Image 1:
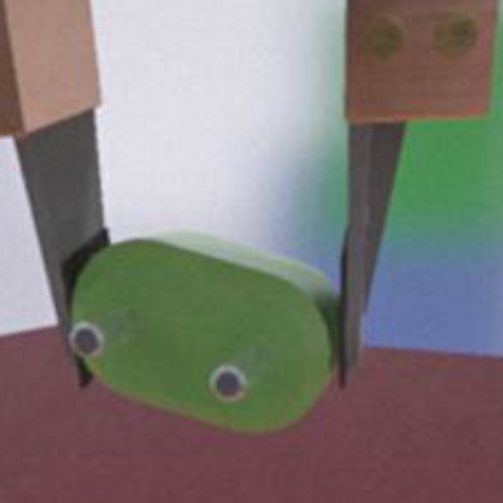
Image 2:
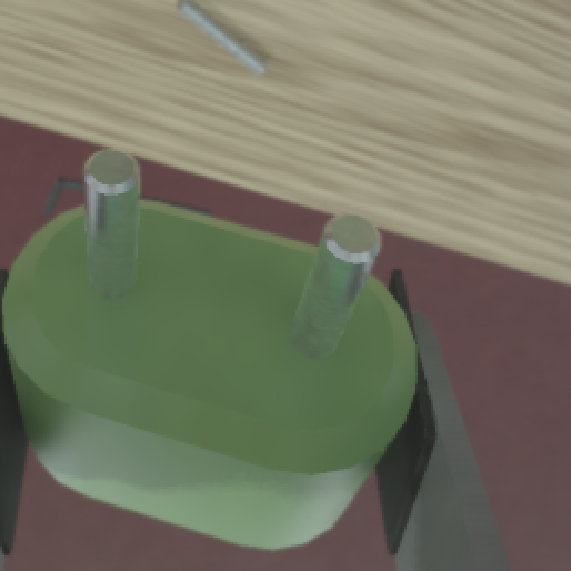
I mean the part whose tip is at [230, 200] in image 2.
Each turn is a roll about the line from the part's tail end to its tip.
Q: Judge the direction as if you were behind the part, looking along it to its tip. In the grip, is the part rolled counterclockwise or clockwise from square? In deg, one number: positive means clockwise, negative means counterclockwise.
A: -15.8
